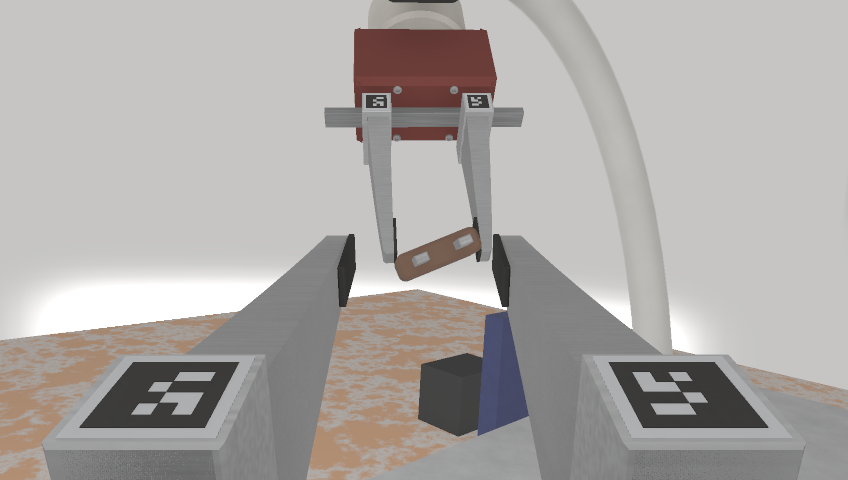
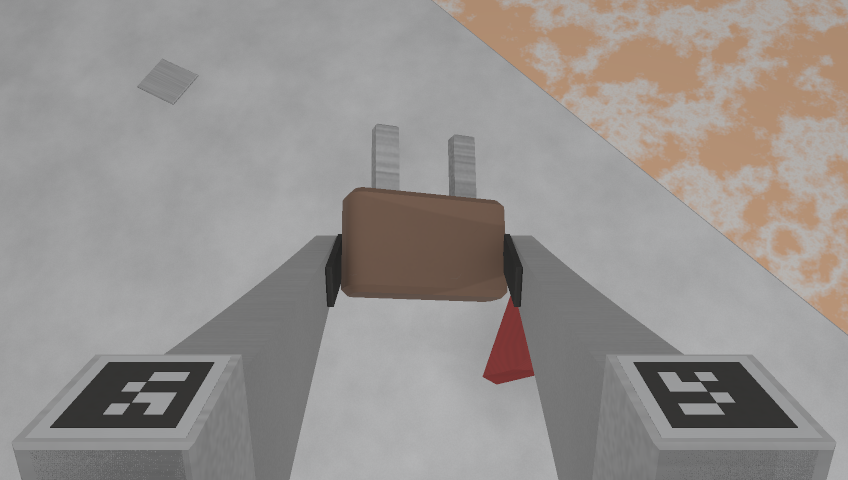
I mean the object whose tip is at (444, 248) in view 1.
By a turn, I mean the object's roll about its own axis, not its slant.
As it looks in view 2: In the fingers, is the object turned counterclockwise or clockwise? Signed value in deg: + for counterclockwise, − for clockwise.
-21

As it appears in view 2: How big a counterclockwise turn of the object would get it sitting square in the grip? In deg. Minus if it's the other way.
21

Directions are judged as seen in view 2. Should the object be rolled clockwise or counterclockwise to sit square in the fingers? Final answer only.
counterclockwise

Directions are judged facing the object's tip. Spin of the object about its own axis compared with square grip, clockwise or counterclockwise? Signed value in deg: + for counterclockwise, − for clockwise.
21
